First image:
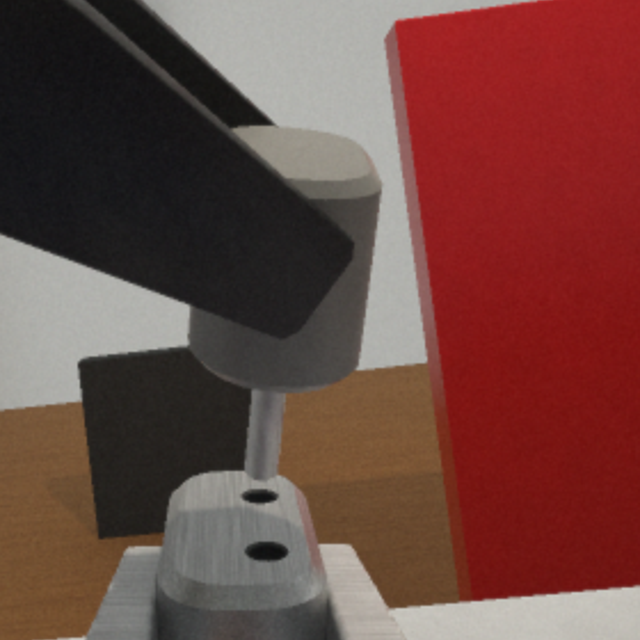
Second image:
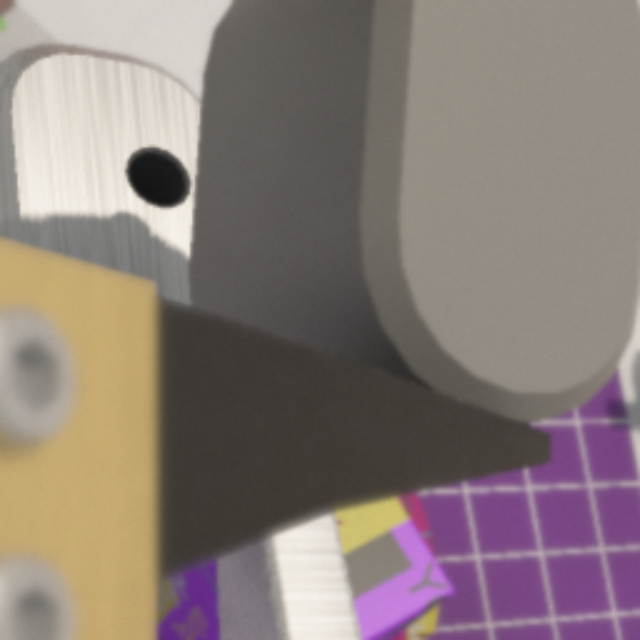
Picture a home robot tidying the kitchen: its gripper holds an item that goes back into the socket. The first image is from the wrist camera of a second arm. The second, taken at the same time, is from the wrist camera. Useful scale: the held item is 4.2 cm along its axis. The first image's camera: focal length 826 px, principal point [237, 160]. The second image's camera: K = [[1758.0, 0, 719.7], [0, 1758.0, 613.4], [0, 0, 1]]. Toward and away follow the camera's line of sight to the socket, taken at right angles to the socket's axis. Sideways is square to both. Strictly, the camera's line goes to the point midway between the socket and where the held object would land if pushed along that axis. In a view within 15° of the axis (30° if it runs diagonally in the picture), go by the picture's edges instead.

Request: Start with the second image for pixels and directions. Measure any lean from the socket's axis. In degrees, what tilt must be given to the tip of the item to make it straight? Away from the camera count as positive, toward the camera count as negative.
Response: -7°

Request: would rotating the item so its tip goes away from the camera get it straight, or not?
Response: no

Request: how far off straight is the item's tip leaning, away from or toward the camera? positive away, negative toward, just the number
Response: +7°

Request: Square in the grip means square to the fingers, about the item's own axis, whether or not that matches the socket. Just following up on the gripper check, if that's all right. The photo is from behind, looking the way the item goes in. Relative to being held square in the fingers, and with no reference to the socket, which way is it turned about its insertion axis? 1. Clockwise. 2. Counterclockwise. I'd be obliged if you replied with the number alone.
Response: 1

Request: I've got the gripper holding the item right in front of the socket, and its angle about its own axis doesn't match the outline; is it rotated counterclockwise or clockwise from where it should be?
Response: It's rotated 4° clockwise from where it should be.

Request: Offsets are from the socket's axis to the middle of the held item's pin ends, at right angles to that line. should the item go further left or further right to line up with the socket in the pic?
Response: further left

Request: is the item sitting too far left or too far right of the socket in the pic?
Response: too far right

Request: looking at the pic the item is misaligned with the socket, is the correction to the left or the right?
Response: to the left

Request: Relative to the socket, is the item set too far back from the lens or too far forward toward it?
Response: Too far forward toward the lens, 2.1 mm.

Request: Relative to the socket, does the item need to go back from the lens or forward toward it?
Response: Back from the lens, 2.1 mm.

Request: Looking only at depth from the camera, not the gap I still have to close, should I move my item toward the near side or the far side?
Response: Toward the far side.

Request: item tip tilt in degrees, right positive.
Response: -13

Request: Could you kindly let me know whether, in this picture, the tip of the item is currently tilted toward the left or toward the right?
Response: The tip is tilted toward the left.

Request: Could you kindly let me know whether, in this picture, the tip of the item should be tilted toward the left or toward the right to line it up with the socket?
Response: The tip should be tilted toward the right.
